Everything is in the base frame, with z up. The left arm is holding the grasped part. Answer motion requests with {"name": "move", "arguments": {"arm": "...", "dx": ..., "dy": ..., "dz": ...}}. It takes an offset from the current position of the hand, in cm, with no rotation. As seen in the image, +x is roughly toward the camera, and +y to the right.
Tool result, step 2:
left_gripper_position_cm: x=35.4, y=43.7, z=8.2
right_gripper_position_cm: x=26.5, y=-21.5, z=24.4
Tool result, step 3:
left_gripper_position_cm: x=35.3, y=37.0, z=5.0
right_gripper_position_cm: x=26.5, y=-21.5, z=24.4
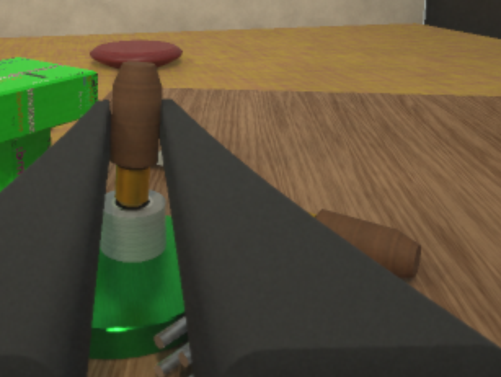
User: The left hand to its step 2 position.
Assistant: {"name": "move", "arguments": {"arm": "left", "dx": 0.1, "dy": 6.7, "dz": 3.2}}
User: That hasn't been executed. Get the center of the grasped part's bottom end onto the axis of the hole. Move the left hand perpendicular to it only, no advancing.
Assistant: {"name": "move", "arguments": {"arm": "left", "dx": -0.3, "dy": 0.1, "dz": 0.0}}
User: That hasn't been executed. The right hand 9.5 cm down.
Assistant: {"name": "move", "arguments": {"arm": "right", "dx": 0.0, "dy": 0.0, "dz": -9.5}}
